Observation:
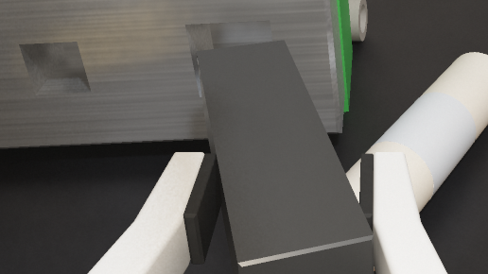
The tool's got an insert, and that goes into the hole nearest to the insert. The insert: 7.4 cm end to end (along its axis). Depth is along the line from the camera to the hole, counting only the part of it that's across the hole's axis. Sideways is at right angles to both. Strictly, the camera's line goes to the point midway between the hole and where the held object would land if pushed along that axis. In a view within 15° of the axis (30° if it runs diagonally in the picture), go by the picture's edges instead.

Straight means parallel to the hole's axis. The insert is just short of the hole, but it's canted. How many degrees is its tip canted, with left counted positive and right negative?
+15°

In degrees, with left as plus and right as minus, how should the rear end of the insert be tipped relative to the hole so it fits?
+15°

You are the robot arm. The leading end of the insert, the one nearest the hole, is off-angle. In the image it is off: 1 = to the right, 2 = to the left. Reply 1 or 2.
2

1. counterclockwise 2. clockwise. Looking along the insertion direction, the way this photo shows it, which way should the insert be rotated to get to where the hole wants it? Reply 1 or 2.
1

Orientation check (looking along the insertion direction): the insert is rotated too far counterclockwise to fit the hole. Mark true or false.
False

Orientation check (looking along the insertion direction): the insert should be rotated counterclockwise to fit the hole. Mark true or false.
True

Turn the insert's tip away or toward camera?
toward

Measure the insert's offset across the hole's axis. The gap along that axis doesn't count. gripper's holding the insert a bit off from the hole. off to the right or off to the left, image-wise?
to the right
